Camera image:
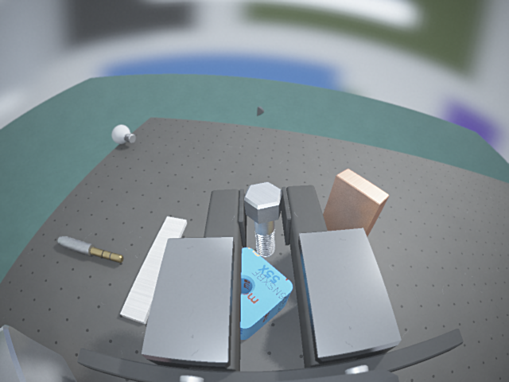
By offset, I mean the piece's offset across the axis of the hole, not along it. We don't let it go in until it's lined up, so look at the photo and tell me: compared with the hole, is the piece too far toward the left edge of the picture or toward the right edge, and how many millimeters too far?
Toward the right edge, 9.8 mm
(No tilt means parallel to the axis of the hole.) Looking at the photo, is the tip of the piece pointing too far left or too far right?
It's pointing too far right.
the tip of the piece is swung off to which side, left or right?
right
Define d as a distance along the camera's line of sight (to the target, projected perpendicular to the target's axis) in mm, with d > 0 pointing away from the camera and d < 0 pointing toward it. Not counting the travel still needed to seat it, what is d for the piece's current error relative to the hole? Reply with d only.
10.8
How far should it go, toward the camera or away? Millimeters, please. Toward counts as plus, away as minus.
+10.8 mm
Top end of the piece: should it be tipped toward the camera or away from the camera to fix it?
away
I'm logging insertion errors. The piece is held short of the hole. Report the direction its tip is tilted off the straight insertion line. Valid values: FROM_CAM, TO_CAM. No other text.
FROM_CAM
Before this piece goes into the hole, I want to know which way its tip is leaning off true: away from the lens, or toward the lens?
Away from the lens
